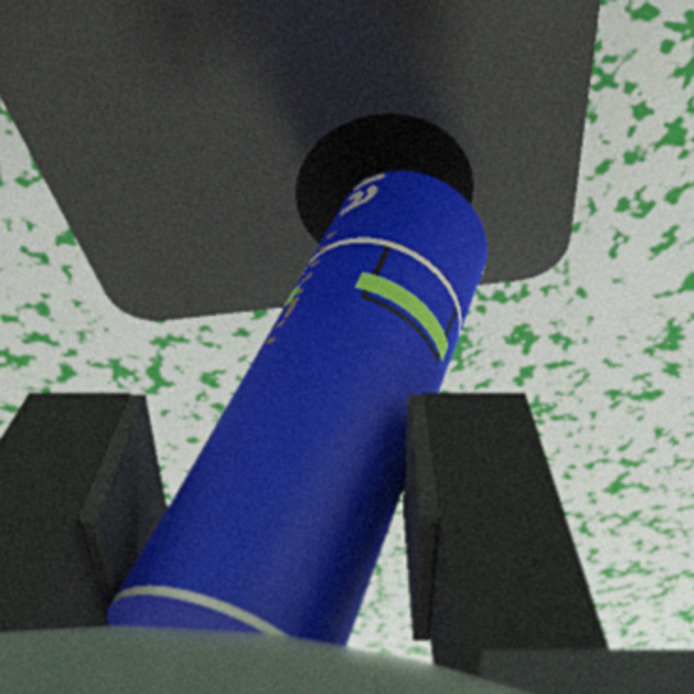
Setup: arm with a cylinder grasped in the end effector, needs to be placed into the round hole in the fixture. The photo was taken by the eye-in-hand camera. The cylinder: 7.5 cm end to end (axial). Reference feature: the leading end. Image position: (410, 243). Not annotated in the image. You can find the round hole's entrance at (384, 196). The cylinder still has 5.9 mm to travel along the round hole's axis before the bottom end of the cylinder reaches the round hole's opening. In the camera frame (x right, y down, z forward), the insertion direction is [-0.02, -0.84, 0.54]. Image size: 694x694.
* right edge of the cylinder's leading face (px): (487, 250)
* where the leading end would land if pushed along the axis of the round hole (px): (408, 219)
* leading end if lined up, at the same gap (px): (386, 221)
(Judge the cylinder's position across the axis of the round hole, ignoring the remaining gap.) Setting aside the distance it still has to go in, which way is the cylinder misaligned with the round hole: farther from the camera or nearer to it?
Farther
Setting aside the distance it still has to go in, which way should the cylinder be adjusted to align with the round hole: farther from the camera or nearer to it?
Nearer
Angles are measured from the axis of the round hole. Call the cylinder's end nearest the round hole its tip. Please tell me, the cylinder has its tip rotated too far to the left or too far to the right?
Too far to the right.
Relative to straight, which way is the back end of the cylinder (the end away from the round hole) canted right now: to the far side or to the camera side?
Camera side
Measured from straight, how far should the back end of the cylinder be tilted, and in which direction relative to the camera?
7°, away from the camera
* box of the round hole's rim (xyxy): [295, 113, 473, 265]
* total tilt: 20°
